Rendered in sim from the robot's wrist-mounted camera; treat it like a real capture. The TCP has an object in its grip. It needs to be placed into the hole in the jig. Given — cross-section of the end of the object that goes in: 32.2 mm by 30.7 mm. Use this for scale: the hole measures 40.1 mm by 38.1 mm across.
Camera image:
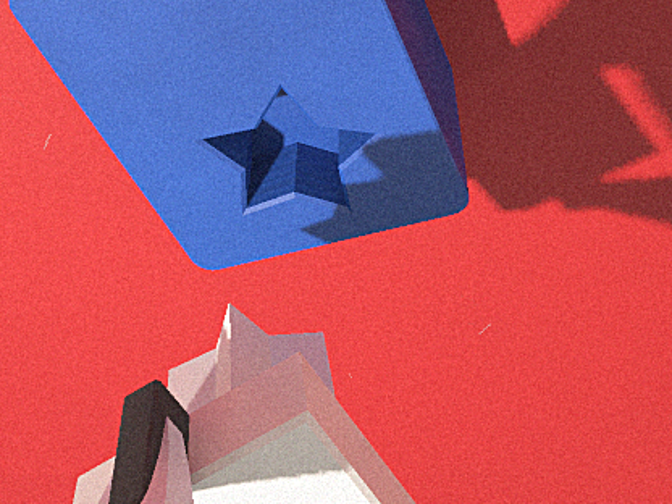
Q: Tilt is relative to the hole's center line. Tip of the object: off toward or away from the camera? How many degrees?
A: Away, 21°

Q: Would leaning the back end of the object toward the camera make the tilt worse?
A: Yes

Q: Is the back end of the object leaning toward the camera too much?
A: Yes

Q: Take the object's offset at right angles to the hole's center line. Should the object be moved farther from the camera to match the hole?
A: No

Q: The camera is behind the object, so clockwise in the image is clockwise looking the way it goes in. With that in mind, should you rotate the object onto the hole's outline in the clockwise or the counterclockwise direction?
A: Rotate it in the clockwise direction.

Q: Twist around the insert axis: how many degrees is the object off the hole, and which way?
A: 9°, counterclockwise

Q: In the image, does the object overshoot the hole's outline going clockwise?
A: No.

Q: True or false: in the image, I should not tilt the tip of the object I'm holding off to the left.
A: True

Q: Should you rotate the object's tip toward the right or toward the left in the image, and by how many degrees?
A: Toward the right, 5°

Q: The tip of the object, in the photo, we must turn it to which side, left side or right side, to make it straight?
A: right

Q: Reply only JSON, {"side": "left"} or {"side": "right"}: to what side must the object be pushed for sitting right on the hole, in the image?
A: {"side": "right"}

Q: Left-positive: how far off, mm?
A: 4 mm
